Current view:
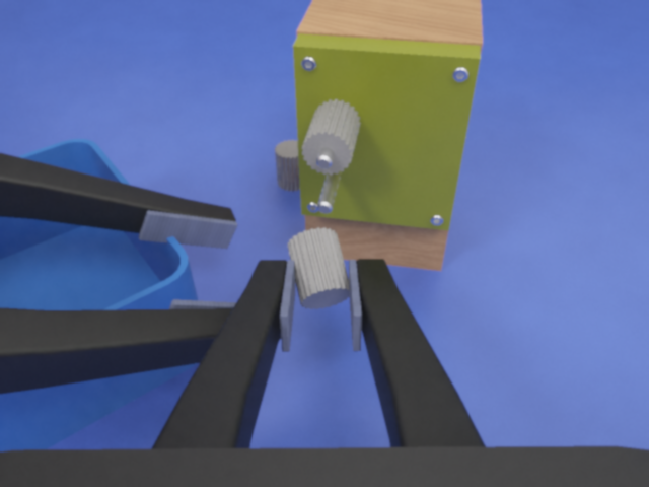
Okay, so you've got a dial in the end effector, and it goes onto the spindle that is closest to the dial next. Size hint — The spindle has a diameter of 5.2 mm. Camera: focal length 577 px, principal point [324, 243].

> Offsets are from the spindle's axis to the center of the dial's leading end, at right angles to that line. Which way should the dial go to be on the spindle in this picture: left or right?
right
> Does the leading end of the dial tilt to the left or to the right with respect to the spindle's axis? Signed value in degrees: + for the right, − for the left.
-26
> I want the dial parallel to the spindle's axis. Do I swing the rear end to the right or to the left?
left
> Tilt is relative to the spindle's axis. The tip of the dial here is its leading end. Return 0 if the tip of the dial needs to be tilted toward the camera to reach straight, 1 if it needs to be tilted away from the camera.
1
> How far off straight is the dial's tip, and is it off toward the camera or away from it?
17°, toward the camera
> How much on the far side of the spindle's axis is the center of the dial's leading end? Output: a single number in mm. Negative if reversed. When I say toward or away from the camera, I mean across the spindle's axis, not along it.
+2.8
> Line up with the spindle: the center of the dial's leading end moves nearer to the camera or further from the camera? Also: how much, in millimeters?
2.8 mm nearer
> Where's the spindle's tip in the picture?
[324, 209]
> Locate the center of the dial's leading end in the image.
[312, 240]
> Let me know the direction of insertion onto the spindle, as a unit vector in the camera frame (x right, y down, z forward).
[0.18, -0.67, 0.72]
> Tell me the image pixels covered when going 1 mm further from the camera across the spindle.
2.2
